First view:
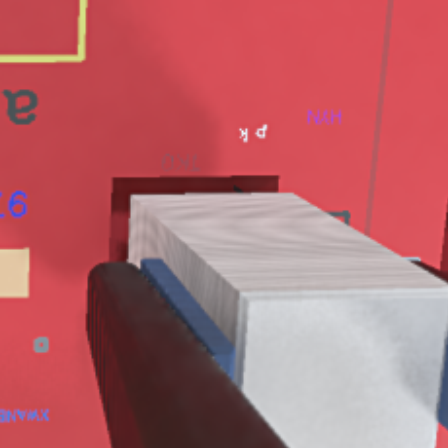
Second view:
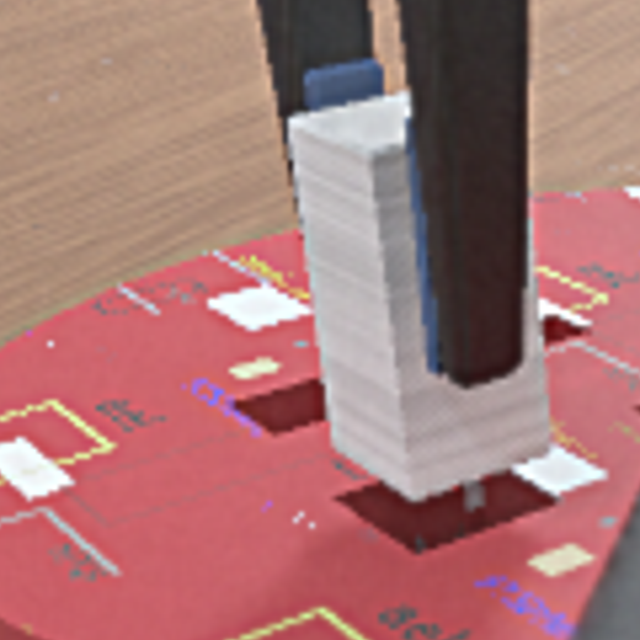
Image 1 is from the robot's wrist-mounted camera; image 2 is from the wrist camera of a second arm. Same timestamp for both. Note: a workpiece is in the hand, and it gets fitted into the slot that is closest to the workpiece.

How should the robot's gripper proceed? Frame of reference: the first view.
It's lined up and straight, so guide it straight in.

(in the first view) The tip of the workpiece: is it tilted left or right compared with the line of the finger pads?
Left
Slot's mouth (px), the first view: (191, 258)
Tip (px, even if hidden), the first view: (204, 271)
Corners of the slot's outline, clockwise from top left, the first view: (112, 177), (279, 175), (266, 336), (105, 339)
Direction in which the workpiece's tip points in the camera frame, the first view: [-0.08, -0.28, 0.96]
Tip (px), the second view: (443, 454)
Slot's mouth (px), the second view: (448, 499)
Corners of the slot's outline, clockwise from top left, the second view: (331, 497), (477, 448), (566, 501), (416, 555)
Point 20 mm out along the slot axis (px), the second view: (429, 338)
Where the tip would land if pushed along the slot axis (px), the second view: (448, 499)
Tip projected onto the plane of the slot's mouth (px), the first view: (191, 258)
